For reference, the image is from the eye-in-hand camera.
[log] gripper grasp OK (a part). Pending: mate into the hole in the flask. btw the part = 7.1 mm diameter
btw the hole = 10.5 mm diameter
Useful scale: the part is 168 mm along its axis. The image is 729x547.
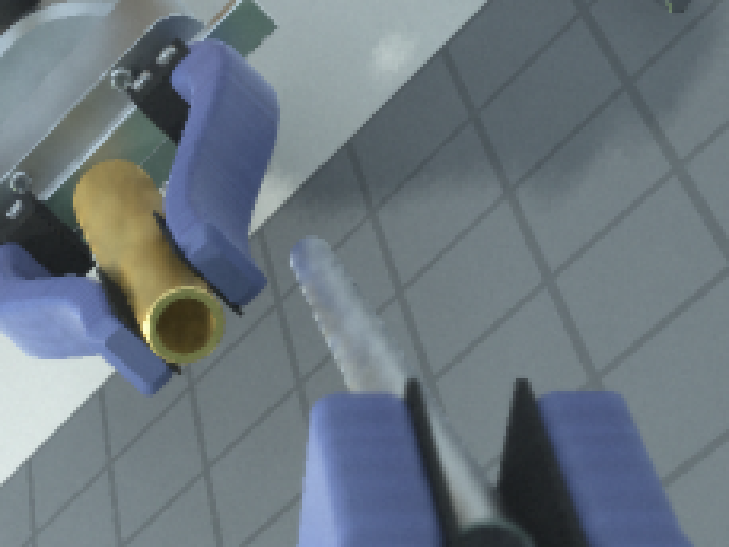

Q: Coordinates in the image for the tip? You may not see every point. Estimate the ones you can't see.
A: (311, 258)
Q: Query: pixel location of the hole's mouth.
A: (185, 326)
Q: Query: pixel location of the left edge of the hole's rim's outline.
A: (156, 326)
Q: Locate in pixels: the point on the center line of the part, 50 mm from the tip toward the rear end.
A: (339, 306)
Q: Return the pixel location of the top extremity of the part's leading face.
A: (312, 236)
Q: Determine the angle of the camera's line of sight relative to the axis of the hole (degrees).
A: 21 deg
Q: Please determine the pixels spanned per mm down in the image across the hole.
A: 5.4
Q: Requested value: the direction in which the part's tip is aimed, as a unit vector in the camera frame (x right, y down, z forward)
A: [0.09, -0.24, 0.97]
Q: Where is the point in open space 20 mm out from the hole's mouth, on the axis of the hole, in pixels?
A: (206, 363)
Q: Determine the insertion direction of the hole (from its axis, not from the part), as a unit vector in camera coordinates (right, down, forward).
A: [-0.08, -0.38, 0.92]
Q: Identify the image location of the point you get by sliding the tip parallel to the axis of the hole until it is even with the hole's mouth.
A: (281, 223)
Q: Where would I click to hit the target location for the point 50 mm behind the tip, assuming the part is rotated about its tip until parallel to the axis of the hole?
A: (399, 360)
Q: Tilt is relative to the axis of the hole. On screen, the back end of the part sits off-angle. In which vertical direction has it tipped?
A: Up
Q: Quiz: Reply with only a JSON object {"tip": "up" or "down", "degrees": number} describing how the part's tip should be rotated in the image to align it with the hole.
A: {"tip": "up", "degrees": 9}
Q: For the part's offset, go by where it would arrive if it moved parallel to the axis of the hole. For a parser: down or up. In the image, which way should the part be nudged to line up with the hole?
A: down
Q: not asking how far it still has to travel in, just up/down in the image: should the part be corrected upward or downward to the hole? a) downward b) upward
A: a
